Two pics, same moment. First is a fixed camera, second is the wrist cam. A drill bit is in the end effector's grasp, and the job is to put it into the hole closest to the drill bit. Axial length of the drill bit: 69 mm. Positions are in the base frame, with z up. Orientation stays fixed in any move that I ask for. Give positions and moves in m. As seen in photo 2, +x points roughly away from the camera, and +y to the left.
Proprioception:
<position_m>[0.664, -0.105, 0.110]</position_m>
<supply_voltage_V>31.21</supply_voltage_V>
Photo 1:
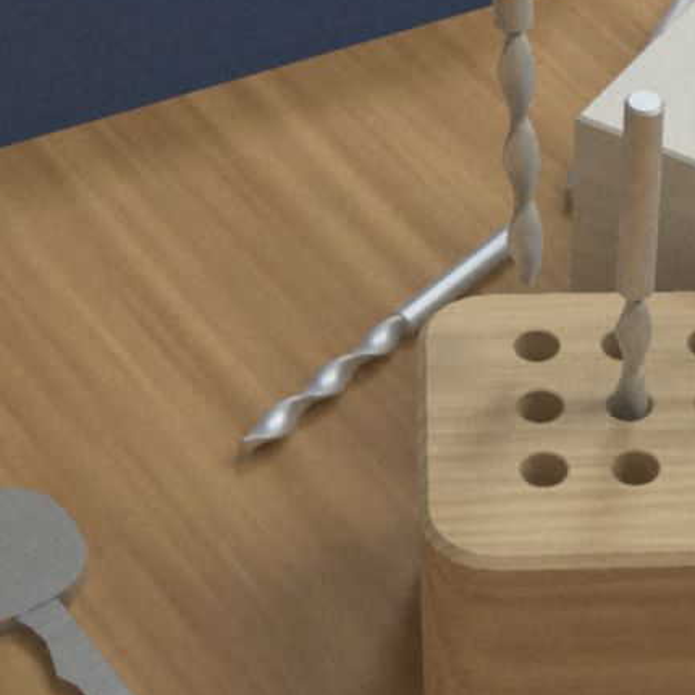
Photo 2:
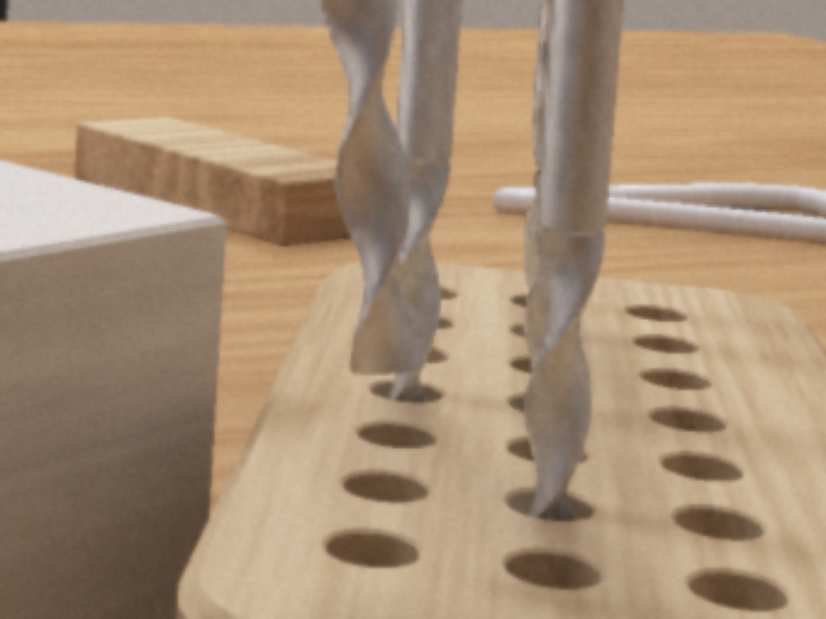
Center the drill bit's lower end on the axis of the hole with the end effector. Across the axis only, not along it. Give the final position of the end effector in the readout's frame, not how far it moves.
[0.665, -0.105, 0.110]
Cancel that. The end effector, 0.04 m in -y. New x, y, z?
[0.664, -0.145, 0.110]
